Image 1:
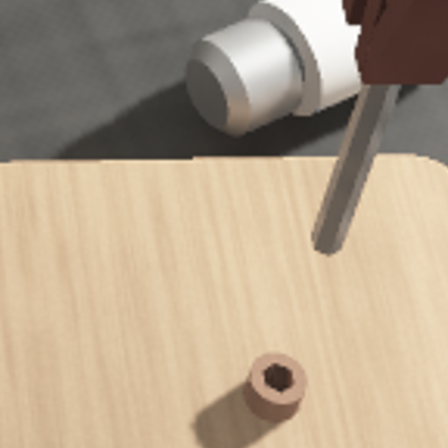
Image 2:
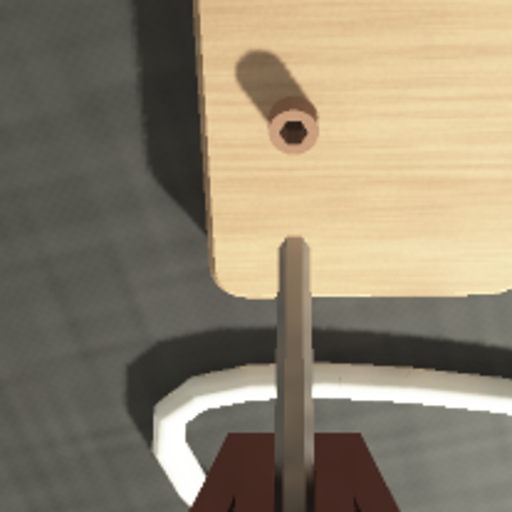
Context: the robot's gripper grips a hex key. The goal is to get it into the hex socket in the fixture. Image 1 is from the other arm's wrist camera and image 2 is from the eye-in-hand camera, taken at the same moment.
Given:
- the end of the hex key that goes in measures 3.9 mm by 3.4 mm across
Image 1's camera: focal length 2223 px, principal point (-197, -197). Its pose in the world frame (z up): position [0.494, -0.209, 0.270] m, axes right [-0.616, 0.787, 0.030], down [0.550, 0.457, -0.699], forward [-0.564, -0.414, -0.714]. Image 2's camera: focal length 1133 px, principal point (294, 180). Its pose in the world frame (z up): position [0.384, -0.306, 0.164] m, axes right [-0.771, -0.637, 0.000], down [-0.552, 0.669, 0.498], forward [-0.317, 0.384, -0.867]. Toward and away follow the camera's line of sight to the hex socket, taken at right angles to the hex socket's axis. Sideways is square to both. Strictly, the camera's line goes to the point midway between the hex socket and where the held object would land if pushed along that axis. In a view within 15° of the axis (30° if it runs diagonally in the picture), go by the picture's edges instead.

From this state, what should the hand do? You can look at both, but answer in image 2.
It's lined up and straight, so slide it straight in.
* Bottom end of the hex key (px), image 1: (325, 243)
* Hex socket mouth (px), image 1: (278, 377)
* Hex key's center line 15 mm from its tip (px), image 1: (351, 170)
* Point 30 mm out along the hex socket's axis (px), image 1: (324, 247)
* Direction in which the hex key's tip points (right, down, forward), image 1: [-0.03, 0.70, 0.71]
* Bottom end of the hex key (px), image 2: (294, 247)
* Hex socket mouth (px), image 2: (293, 132)
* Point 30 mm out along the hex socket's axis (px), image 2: (293, 244)
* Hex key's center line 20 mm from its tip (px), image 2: (294, 348)
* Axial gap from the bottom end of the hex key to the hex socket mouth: 30.6 mm
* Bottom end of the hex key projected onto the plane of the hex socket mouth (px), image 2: (294, 133)
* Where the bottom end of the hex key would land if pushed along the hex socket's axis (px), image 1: (278, 377)
